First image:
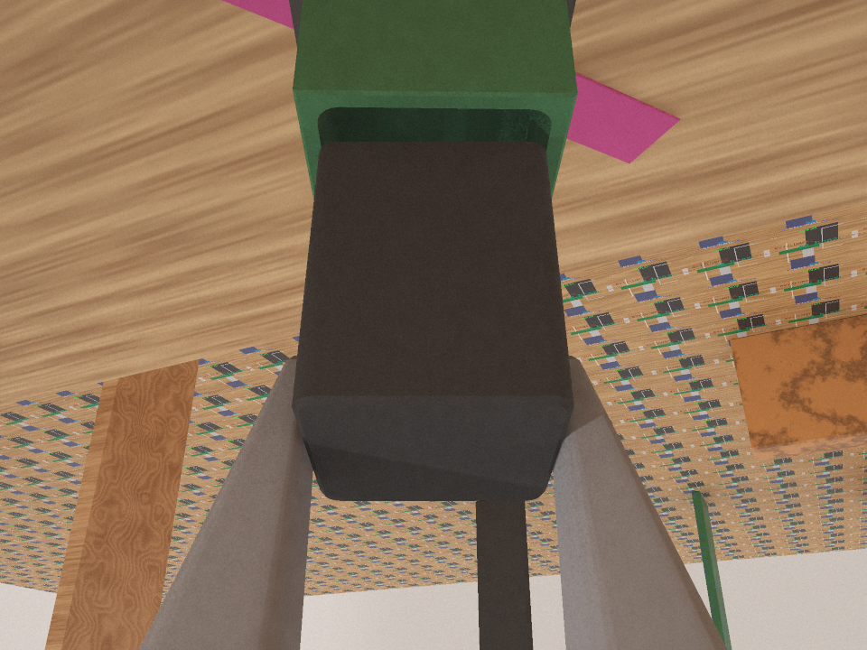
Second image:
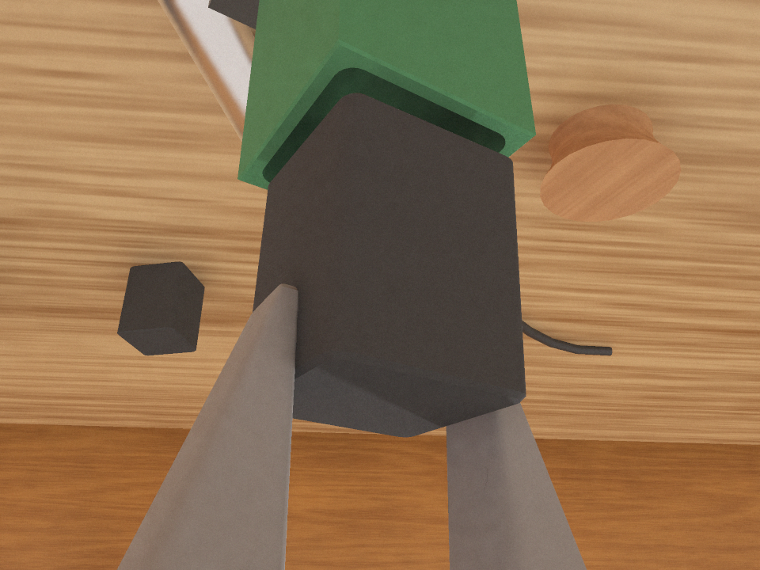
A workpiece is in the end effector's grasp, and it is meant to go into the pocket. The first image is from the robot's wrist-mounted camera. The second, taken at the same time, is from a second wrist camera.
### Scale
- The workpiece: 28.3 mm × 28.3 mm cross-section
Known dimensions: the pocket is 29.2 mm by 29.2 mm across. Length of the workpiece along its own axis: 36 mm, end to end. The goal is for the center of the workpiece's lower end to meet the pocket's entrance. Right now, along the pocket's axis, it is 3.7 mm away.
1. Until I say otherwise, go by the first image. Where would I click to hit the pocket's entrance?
(433, 184)
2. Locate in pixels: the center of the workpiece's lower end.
(432, 213)
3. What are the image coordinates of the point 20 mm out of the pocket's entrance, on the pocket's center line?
(433, 311)
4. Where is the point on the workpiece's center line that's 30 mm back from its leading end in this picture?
(432, 410)
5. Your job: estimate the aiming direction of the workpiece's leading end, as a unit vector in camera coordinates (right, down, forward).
[0.00, -0.84, 0.54]
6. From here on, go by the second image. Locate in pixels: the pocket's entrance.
(380, 159)
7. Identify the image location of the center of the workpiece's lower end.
(386, 173)
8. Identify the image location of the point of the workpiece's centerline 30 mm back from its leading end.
(379, 360)
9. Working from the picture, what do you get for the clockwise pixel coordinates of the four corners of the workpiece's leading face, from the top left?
(351, 88), (513, 159), (411, 234), (269, 186)
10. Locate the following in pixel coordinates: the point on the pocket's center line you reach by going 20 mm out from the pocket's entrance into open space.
(380, 270)
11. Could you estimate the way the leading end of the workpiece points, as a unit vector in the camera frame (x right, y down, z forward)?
[0.04, -0.90, 0.42]
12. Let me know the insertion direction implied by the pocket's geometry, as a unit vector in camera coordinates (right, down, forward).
[0.00, -0.88, 0.48]
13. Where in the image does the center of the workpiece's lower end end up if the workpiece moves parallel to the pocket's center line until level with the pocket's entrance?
(386, 154)
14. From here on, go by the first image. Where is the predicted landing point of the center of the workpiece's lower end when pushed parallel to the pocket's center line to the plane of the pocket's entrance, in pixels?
(432, 192)
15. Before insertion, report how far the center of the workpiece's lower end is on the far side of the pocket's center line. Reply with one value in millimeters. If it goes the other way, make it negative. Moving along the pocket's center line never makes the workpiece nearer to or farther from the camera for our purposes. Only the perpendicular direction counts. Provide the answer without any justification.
1.7
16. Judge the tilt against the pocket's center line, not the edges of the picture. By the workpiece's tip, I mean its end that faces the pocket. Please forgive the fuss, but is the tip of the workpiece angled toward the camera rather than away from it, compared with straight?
No
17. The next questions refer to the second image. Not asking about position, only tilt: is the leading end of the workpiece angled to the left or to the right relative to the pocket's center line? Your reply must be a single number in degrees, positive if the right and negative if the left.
2
